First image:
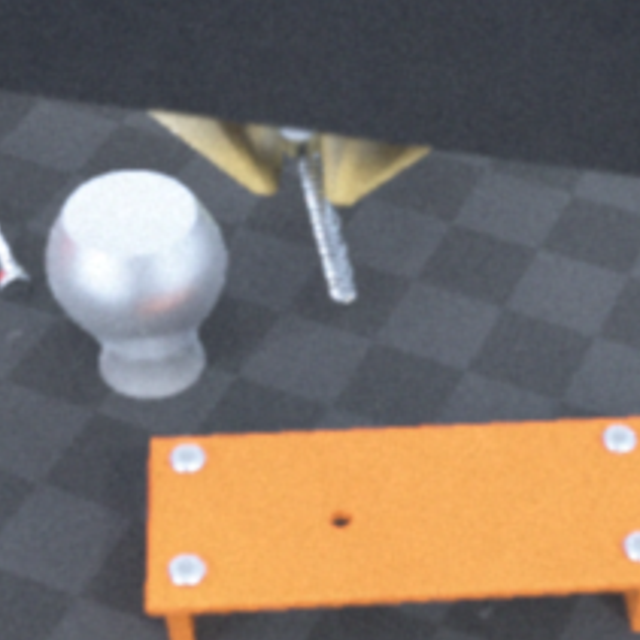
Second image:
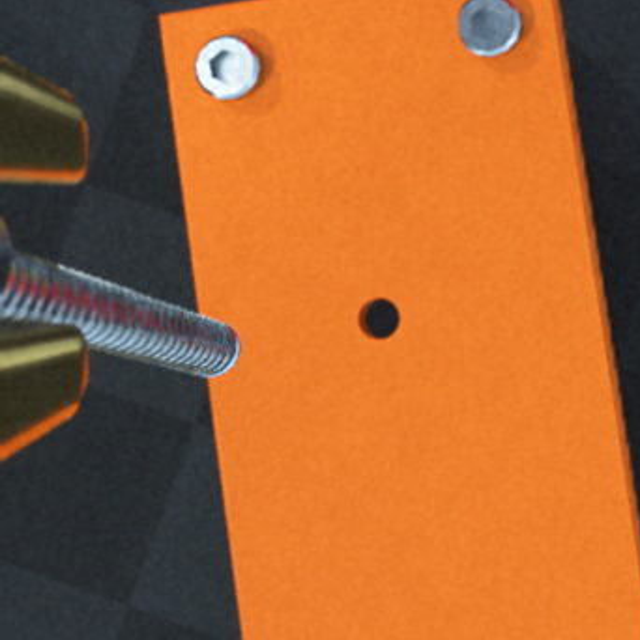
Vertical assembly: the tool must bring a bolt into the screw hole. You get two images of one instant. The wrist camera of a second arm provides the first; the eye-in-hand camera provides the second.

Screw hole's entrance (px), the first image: x=340, y=519
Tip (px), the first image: x=344, y=294
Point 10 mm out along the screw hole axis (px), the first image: x=338, y=473
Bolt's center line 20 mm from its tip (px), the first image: x=312, y=168
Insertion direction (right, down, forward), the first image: [-0.04, 0.61, 0.79]
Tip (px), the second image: x=214, y=349
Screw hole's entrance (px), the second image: x=379, y=318
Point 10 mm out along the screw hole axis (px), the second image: x=337, y=321
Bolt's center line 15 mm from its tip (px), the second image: x=62, y=304
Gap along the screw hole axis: 40.2 mm
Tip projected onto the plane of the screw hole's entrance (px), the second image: x=422, y=331
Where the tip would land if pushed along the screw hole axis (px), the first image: x=349, y=501
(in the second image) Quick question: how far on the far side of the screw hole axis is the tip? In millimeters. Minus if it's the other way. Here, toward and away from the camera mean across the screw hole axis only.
-3.4
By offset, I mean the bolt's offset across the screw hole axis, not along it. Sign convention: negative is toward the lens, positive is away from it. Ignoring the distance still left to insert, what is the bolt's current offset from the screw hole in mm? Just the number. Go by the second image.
-3.4
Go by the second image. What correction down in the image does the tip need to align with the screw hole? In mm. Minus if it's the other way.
-1.2
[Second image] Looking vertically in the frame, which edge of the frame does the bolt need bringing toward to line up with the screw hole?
The top edge
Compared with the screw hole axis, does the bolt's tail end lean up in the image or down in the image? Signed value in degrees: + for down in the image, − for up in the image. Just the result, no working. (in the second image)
-9
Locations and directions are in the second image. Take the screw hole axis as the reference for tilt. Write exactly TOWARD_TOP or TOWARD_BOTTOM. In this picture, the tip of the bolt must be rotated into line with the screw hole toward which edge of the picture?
TOWARD_TOP
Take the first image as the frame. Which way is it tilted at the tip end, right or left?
right
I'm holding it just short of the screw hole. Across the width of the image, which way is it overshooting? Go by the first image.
To the right.
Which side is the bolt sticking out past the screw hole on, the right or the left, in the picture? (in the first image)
right
